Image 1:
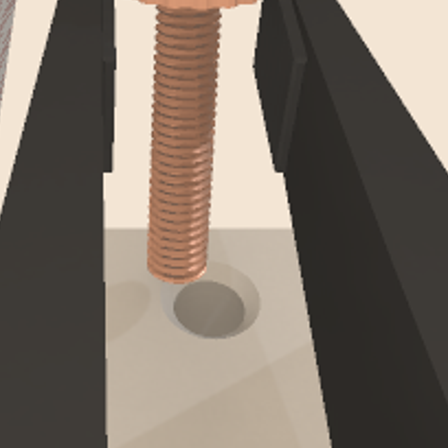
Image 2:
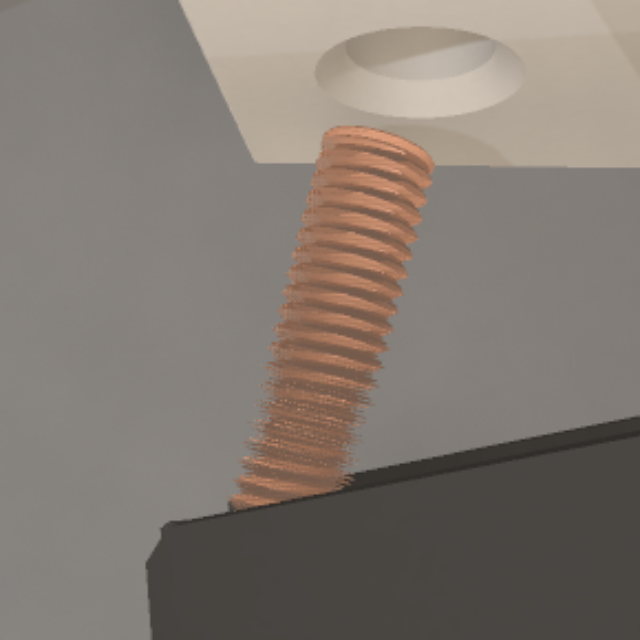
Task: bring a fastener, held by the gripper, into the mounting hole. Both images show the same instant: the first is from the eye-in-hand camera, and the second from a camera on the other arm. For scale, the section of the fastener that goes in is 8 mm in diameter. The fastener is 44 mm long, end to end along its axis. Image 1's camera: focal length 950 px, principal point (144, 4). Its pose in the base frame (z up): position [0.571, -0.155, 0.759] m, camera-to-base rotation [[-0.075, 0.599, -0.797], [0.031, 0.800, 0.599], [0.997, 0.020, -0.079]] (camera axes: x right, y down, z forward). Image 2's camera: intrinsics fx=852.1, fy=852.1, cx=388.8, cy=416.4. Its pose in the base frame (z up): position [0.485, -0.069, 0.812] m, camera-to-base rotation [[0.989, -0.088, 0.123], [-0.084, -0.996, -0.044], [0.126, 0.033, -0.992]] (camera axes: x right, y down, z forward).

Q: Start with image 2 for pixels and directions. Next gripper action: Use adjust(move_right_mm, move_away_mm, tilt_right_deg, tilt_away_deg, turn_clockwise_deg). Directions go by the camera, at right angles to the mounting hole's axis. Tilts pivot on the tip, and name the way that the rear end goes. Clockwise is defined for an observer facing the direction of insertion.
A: adjust(2.5, -4.3, 13, 0, 0)
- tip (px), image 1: (176, 267)
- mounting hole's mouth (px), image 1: (210, 298)
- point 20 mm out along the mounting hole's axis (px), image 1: (222, 181)
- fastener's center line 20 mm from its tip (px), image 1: (183, 127)
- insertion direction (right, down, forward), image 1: [-0.04, 0.86, 0.52]
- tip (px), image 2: (379, 149)
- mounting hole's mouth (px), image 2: (419, 77)
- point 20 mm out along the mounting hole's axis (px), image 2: (415, 400)
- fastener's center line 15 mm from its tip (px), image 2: (324, 366)
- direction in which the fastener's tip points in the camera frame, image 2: [0.25, -0.97, 0.03]
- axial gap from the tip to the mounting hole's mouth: 3.0 mm
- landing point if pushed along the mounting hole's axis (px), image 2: (380, 105)
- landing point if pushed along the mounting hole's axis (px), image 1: (175, 283)
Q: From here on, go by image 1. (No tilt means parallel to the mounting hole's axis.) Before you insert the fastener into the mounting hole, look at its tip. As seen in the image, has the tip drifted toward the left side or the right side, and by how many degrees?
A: The right side, 1.9 degrees
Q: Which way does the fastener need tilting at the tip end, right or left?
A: Left
